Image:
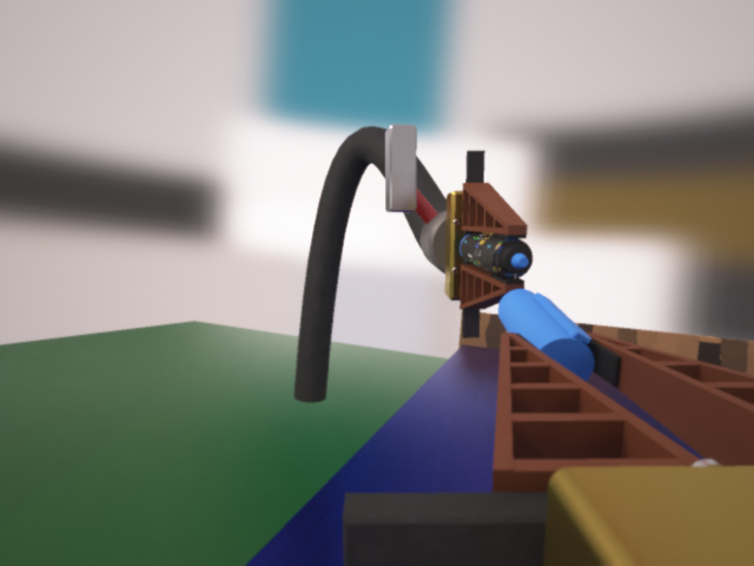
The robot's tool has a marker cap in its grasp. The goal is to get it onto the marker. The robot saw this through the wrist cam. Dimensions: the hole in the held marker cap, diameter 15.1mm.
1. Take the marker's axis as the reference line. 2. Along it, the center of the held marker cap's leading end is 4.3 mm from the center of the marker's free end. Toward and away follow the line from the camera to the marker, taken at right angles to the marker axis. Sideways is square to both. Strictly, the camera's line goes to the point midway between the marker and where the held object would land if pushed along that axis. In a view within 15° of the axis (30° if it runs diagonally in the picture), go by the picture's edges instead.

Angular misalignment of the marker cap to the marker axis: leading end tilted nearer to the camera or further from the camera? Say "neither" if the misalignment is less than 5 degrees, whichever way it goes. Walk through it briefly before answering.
Leading end at [519, 309]
50 mm back along its center line: [559, 360]
If it were straight, that would be at [571, 341]
The difference has a component of 0.5 px nearer to the camera
At about 2.95 px/mm, that's 0.5 / 2.95 = 0.2 mm
Its back end leans asin(0.2 / 50) = 0° that way
Answer: neither

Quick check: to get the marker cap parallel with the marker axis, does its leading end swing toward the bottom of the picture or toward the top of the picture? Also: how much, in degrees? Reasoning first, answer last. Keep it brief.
Leading end at [519, 309]
50 mm back along its center line: [559, 360]
If it were straight, that would be at [571, 341]
The difference has a component of 22.5 px toward the bottom of the picture
At about 3.04 px/mm, that's 22.5 / 3.04 = 7.4 mm
Its back end leans asin(7.4 / 50) = 9° that way, so its leading end points toward the top of the picture
Answer: down, 9 degrees
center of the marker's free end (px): [523, 262]
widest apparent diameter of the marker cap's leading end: 44 px
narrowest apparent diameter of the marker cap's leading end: 39 px
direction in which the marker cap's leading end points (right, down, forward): [0.07, -0.28, 0.96]
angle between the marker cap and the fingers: 9 degrees
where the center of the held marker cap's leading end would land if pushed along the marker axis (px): [516, 307]
